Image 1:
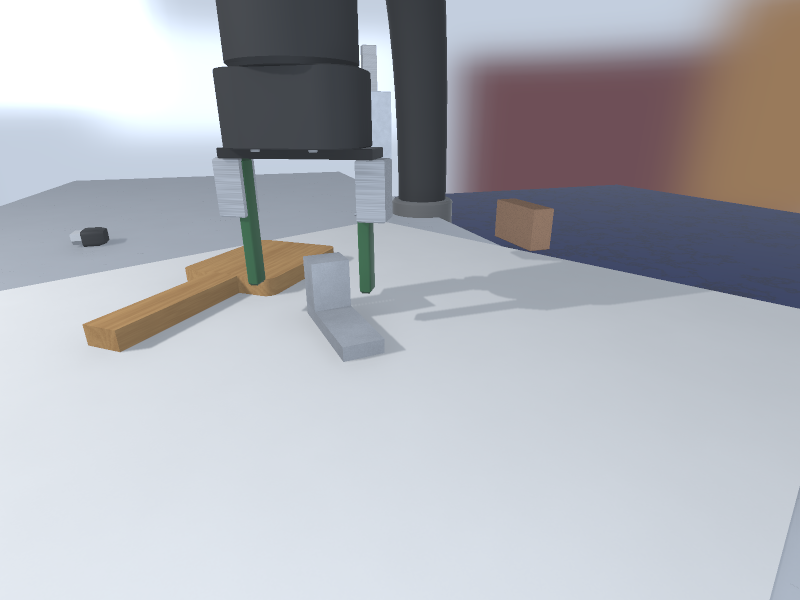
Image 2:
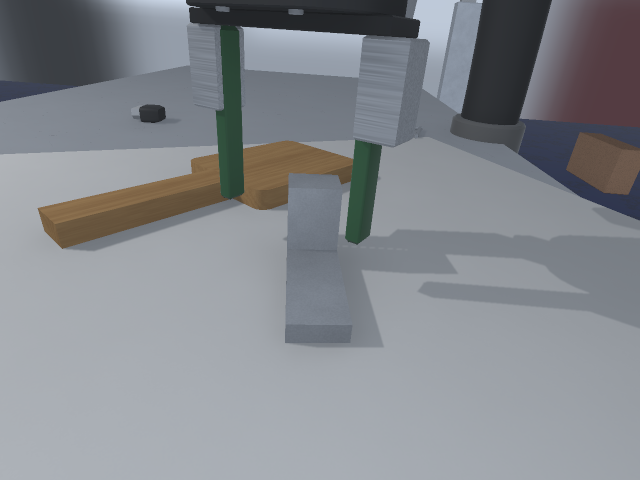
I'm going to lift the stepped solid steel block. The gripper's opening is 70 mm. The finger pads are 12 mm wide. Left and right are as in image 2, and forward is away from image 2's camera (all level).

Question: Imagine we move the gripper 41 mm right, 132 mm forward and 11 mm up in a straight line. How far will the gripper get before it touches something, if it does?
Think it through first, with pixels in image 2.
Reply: Path of the gripper's tip: [289, 216] to [353, 137]
Height above the table: 23 mm to 34 mm
Nothing is in the way.
Answer: All the way
